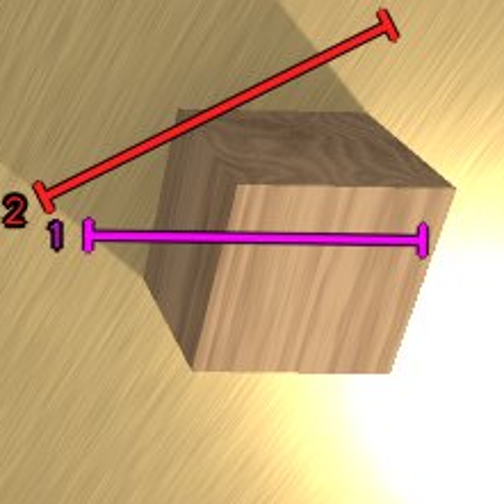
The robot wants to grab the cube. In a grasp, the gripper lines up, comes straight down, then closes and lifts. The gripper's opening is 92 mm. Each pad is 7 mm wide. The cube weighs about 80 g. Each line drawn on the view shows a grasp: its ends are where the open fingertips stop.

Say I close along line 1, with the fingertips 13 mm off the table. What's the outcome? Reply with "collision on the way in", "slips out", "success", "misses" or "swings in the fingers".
success
